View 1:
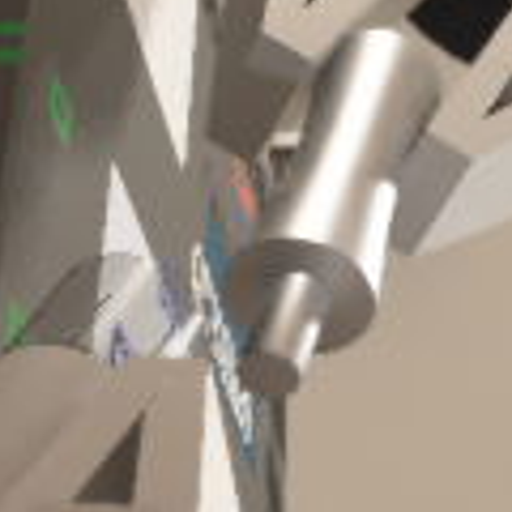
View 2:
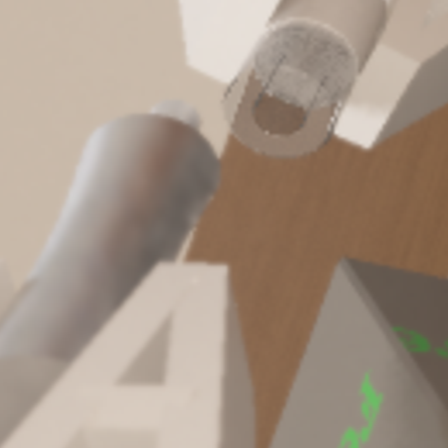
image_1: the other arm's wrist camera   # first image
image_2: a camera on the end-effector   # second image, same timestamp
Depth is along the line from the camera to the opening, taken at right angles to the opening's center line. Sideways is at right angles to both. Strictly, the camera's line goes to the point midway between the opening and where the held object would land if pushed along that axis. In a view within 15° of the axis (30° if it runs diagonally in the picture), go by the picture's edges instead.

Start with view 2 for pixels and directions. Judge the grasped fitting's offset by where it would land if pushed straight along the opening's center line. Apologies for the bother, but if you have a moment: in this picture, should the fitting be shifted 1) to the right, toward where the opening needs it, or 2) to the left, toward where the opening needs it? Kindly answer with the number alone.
1

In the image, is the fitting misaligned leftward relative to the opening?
Yes

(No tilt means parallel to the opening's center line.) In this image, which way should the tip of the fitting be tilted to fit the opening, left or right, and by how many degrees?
Right, 5 degrees

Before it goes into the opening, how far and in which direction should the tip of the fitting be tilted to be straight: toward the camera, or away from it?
4° toward the camera

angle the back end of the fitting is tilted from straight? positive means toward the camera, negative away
+4°
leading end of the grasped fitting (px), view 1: [268, 376]
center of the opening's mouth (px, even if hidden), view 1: [138, 315]
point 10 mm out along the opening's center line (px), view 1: [201, 229]
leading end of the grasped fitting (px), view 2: [175, 119]
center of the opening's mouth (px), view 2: [279, 114]
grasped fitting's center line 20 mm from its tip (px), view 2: [111, 255]
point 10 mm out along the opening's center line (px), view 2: [246, 176]
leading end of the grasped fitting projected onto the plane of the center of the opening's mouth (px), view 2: [176, 117]
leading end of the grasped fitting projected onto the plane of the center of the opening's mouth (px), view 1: [266, 380]
